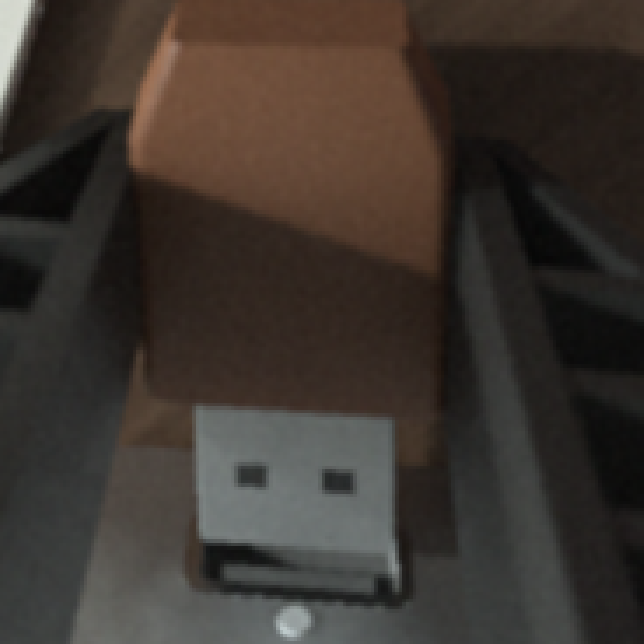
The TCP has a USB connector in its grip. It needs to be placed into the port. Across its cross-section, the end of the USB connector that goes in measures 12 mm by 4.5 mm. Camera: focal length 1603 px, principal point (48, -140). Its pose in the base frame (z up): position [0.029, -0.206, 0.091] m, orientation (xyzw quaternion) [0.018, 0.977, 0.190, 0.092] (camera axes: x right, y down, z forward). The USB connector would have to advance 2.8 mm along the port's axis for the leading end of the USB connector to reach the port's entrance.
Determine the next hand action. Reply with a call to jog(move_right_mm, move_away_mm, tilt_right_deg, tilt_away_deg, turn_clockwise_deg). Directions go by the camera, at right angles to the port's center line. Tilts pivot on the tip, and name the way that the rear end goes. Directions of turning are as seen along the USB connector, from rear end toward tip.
jog(0.0, -0.1, 0, 0, 0)

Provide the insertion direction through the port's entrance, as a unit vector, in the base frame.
[0.00, 1.00, 0.00]

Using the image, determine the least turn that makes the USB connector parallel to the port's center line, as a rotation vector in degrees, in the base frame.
[0, 0, 0]

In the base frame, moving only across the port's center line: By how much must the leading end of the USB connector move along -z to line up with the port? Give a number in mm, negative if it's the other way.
-0.1

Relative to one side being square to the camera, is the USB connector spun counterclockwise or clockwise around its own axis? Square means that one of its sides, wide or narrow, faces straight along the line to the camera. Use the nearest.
Clockwise

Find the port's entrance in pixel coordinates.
(298, 558)

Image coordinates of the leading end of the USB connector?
(297, 523)

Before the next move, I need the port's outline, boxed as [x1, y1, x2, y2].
[198, 522, 397, 596]

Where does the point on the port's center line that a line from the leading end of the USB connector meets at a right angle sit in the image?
(297, 524)

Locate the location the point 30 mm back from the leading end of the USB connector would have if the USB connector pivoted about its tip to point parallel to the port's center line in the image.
(290, 115)
